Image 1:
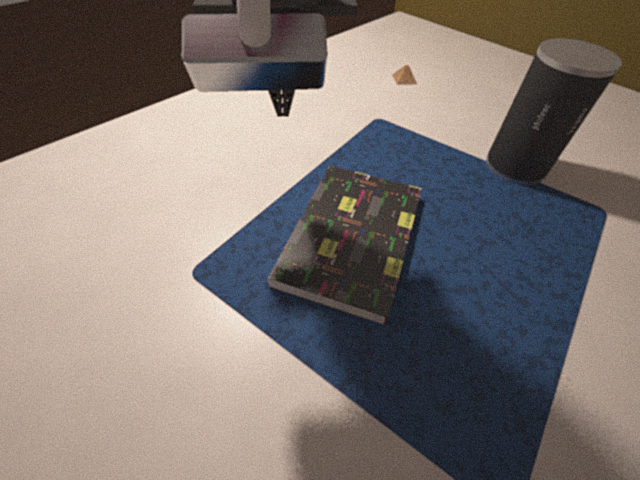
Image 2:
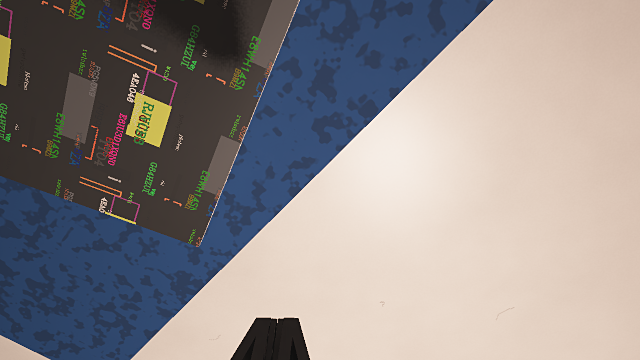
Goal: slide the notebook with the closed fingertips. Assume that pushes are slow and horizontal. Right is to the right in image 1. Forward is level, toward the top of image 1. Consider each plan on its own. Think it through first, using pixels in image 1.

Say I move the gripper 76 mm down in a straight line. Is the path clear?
Path of the gripper's tip: (282, 113) to (286, 186)
Height above the table: 98 mm to 22 mm
Nothing is in the way.
Answer: Yes

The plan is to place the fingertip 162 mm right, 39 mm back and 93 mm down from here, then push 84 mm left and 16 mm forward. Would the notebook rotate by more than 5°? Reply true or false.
Center of mass: (353, 232)
Path: (460, 232) to (368, 217)
Looking along the push, its line passes 23 mm right of the center of mass.
Pushing on the right turns it counterclockwise.
Answer: true

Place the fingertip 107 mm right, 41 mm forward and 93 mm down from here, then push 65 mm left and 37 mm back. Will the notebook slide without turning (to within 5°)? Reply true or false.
Center of mass: (353, 232)
Path: (389, 175) to (329, 198)
Looking along the push, its line passes 50 mm right of the center of mass.
Pushing on the right turns it counterclockwise.
Answer: false

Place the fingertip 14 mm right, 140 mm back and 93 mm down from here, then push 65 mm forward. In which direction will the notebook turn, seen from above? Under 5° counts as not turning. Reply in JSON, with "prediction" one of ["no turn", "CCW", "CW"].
Center of mass: (353, 232)
Path: (295, 332) to (299, 261)
Looking along the push, its line passes 48 mm left of the center of mass.
Pushing on the left turns it clockwise.
Answer: {"prediction": "CW"}

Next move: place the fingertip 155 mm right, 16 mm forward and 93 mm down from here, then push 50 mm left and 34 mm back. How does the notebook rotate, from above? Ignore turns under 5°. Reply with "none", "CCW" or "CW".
Center of mass: (353, 232)
Path: (440, 191) to (395, 214)
Looking along the push, its line passes 4 mm left of the center of mass.
The fingertip meets that side 54° from head-on, so it slides along it, and the force ends up right of the center of mass.
That turns it counterclockwise.
Answer: CCW
